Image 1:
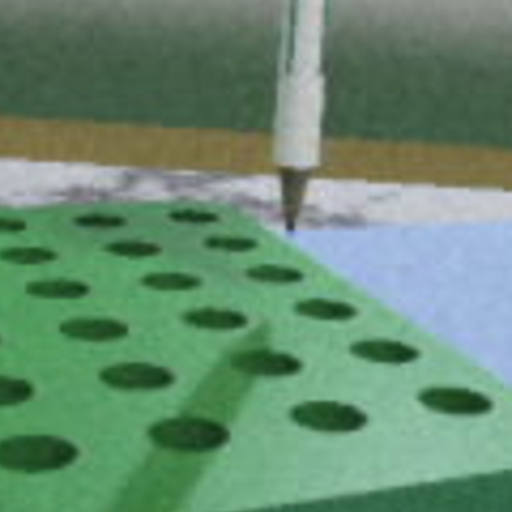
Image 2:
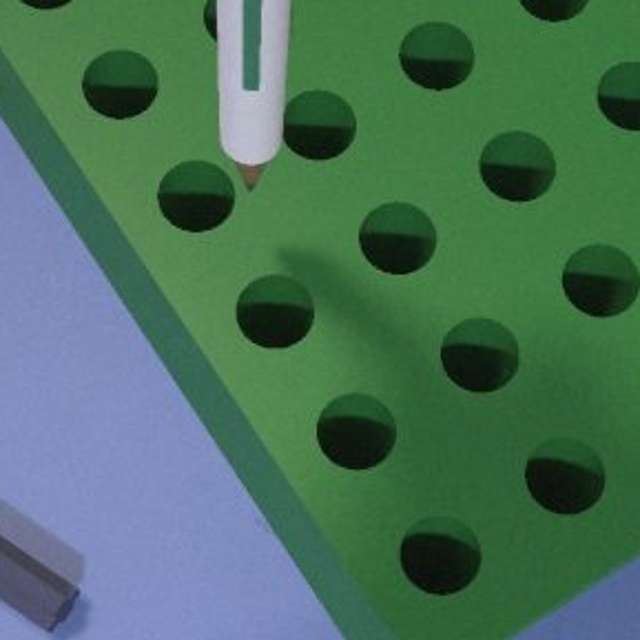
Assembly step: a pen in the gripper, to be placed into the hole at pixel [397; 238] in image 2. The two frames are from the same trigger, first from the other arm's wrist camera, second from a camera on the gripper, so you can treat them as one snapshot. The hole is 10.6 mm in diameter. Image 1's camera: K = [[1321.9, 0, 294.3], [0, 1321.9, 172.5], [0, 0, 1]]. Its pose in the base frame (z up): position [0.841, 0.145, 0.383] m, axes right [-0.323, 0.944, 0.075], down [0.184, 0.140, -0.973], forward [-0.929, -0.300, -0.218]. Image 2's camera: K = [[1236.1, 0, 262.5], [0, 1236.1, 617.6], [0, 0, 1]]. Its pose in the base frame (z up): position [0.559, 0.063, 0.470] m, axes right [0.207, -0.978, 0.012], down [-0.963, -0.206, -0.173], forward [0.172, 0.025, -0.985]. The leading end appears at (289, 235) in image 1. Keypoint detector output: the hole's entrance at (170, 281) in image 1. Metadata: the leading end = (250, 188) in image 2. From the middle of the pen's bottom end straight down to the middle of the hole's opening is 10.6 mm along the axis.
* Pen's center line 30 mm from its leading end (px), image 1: (302, 56)
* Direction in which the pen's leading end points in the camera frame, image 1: [-0.07, 0.98, 0.20]
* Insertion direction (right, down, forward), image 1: [-0.07, 0.97, 0.22]
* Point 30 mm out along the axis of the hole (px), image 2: (429, 110)
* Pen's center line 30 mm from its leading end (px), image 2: (252, 42)
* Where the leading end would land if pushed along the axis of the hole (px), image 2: (250, 229)
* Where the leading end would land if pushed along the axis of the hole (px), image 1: (285, 296)
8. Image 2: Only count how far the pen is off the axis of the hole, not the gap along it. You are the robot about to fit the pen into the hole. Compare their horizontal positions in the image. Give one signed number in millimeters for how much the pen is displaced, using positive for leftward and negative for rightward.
+20.0 mm
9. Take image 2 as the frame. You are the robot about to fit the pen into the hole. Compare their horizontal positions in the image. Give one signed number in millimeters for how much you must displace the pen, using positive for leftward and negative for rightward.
-20.0 mm
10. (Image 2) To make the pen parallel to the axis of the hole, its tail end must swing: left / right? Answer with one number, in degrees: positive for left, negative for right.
1
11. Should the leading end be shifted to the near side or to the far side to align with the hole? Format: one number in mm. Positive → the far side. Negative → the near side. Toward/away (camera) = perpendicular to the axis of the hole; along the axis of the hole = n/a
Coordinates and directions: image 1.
4.2
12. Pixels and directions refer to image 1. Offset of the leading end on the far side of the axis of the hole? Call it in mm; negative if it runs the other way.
-4.2
